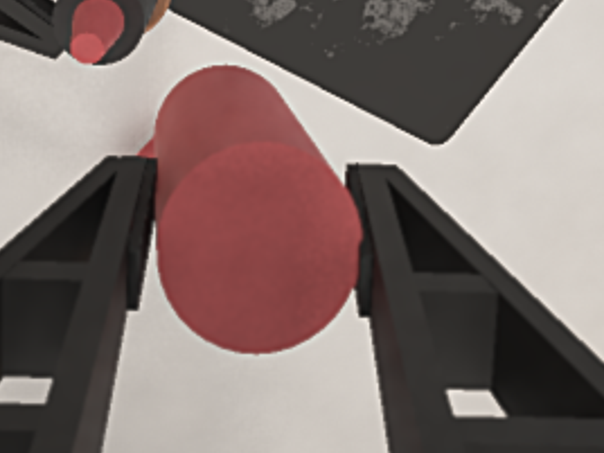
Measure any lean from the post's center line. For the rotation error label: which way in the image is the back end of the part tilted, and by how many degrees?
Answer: Right, 2°
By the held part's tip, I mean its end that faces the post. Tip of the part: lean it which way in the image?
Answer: Right
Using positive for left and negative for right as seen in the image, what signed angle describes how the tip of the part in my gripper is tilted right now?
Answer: 2°
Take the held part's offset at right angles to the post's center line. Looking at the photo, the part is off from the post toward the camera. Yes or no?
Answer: No
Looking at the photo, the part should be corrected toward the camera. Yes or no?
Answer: Yes
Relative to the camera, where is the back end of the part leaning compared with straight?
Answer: Toward the camera
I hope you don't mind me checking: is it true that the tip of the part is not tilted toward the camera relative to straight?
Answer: Yes
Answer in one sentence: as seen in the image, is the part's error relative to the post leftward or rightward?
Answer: Its error is rightward.
